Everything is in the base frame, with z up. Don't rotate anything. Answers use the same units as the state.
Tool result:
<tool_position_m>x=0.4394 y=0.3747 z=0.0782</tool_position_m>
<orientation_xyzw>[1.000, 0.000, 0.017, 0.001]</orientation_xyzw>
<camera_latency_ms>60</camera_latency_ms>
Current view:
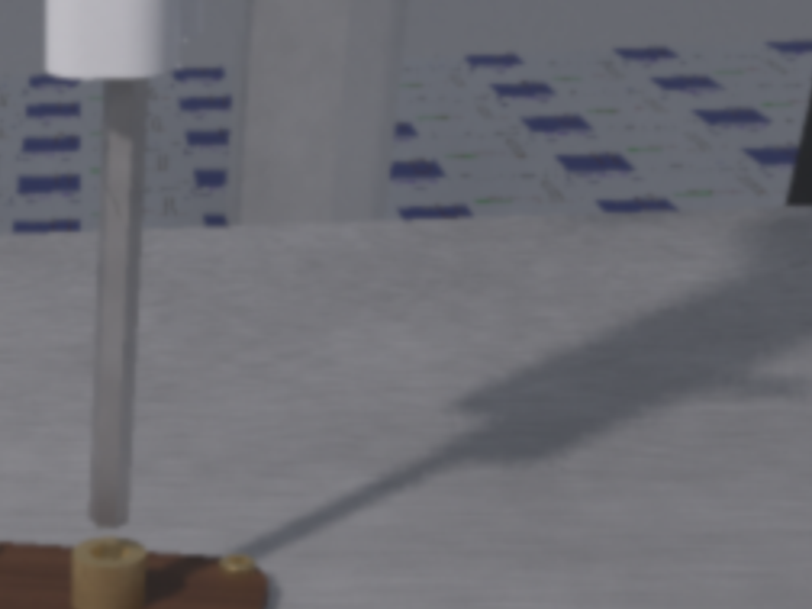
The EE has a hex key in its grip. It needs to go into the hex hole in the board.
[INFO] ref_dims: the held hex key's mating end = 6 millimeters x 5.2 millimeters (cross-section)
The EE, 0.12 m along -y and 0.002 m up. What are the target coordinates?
x=0.4394 y=0.2547 z=0.0802
